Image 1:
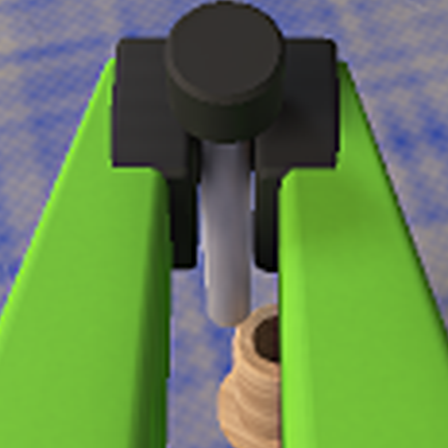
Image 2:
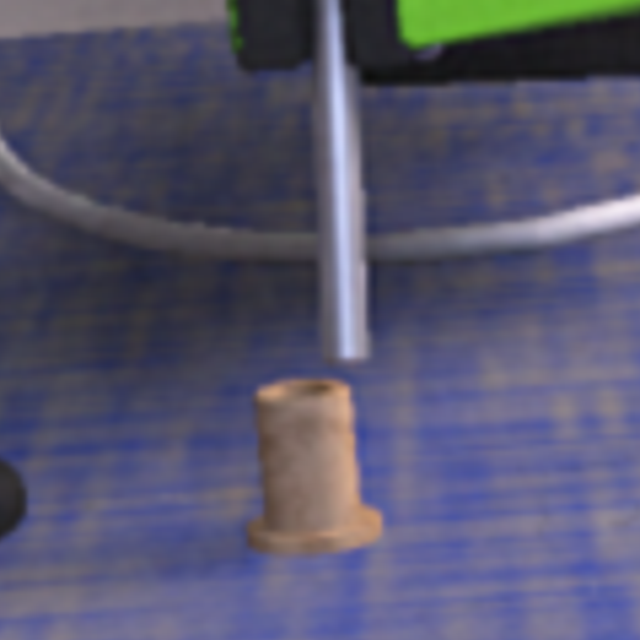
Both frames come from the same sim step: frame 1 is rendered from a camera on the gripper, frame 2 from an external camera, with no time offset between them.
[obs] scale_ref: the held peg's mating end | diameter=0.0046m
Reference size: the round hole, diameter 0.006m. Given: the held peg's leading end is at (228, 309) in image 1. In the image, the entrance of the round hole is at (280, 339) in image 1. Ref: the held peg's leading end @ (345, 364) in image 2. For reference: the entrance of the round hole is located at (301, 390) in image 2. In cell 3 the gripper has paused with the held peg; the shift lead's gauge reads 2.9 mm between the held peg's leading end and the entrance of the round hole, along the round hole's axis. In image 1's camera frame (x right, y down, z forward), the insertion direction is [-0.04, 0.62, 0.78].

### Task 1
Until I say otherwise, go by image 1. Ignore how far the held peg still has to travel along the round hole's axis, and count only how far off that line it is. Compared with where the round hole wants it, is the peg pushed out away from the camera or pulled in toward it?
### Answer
Pushed out
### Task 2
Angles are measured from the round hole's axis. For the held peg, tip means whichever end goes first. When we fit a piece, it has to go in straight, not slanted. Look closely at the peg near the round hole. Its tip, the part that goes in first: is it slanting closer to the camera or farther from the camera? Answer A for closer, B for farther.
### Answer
B
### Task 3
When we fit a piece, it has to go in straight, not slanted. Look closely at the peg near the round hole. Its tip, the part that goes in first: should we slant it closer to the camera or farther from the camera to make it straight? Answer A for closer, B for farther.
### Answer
A
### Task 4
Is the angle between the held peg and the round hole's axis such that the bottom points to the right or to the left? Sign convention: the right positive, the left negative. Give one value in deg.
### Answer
0
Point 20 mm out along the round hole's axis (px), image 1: (284, 225)
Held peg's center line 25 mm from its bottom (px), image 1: (227, 205)
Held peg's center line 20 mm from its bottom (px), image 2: (337, 164)
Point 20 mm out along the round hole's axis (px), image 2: (283, 195)
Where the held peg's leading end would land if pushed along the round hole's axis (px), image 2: (347, 393)
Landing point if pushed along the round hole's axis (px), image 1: (229, 324)
